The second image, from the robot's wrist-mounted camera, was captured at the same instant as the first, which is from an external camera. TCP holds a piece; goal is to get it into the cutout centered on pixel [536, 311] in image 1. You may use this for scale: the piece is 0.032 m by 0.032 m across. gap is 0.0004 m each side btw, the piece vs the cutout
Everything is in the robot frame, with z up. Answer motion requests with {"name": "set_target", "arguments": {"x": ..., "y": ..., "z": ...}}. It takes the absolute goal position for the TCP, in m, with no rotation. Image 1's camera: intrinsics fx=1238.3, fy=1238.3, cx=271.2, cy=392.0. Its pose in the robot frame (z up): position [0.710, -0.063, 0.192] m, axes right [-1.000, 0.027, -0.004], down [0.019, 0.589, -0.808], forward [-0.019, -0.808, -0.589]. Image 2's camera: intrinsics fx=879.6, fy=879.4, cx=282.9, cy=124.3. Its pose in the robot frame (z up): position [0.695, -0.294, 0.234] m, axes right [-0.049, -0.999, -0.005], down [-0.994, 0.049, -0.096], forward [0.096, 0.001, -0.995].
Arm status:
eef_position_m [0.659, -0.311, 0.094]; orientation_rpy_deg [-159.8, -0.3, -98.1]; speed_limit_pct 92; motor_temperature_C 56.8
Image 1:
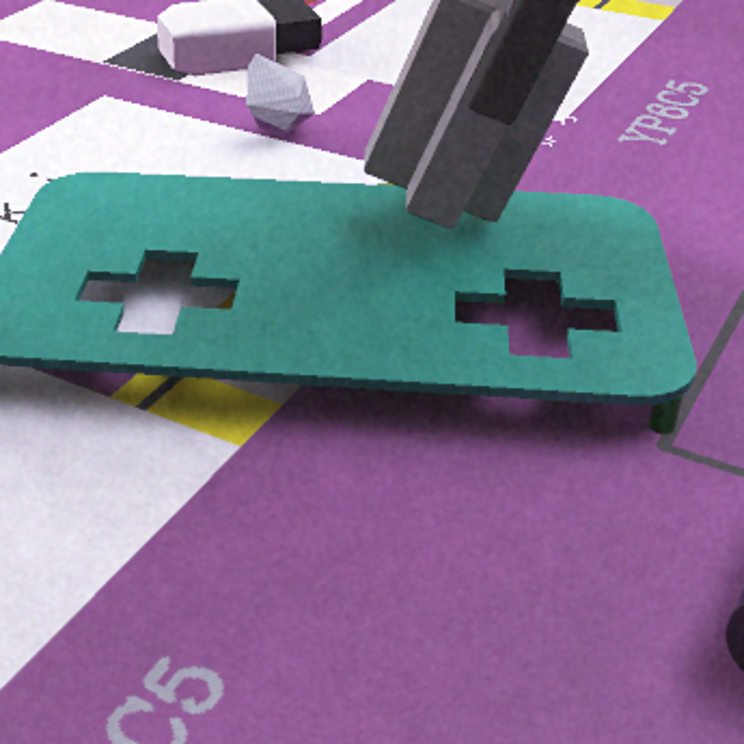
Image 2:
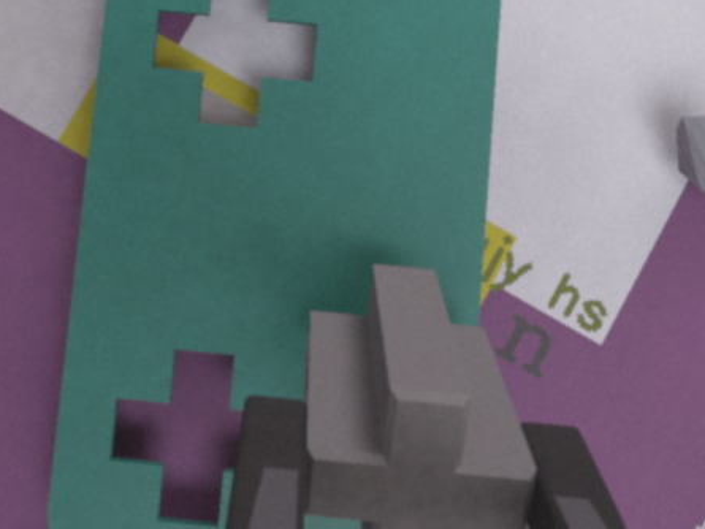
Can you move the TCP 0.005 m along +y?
{"name": "set_target", "arguments": {"x": 0.659, "y": -0.306, "z": 0.094}}
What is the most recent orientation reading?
[-159.8, -0.3, -98.1]
